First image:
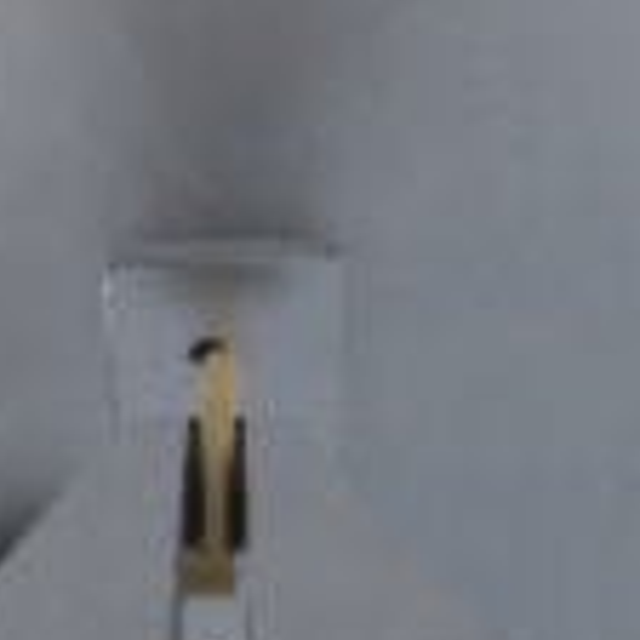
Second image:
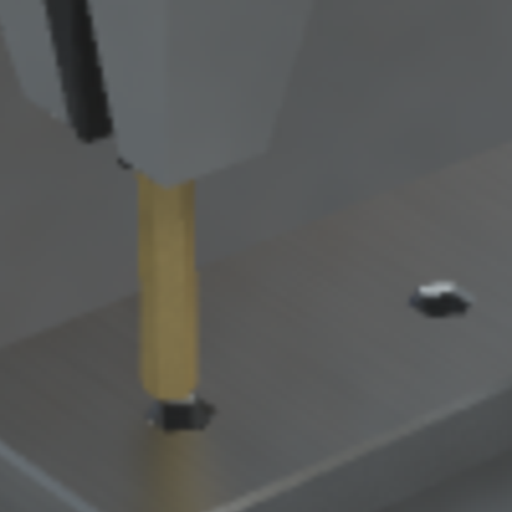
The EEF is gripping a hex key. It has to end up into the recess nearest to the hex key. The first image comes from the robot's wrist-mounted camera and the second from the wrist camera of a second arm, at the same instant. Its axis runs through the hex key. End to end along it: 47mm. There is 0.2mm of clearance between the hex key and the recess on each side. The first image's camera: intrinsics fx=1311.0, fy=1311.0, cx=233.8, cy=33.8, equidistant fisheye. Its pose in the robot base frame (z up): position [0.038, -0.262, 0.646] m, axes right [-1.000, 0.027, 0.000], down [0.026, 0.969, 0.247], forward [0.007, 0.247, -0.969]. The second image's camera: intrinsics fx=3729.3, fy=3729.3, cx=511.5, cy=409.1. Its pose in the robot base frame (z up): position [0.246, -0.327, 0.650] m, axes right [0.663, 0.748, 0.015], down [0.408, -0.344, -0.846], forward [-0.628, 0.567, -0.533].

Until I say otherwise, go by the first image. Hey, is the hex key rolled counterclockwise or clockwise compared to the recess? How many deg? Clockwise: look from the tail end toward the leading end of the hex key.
Can't tell exactly from this view: probably between 15° clockwise and 16° counterclockwise. A closer look or another angle would help.
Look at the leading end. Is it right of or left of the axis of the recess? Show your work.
Leading end at [220, 362], recess at [207, 355]
Gap along the axis ≈ 1.3 mm
Pushed straight in, it lands at [220, 357]
Its miss has a component of 13.1 px right
Scale that way ≈ 7.6 px/mm
Offset = 13.1 / 7.6 = 1.7 mm
So: right
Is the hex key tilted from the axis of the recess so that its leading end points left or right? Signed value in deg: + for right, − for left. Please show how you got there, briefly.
Leading end at [220, 362]
30 mm back along its center line: [216, 493]
If it were straight, that would be at [218, 490]
The difference has a component of 1.4 px left
At about 9.06 px/mm, that's 1.4 / 9.06 = 0.2 mm
Its tail end leans asin(0.2 / 30) = 0° that way
So: 0
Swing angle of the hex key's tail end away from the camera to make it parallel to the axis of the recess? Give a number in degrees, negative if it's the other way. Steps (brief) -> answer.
If it were straight, the hex key would be seen about 29° from end-on
It's seen about 30° from end-on
Its tail end leans 30 - 29 = 1° away from the camera, so its leading end points towards the camera
So: -1
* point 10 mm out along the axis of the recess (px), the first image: [206, 393]
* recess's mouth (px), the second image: [180, 413]
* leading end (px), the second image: [170, 389]
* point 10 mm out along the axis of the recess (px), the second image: [176, 304]
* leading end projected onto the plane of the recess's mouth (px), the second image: [170, 403]
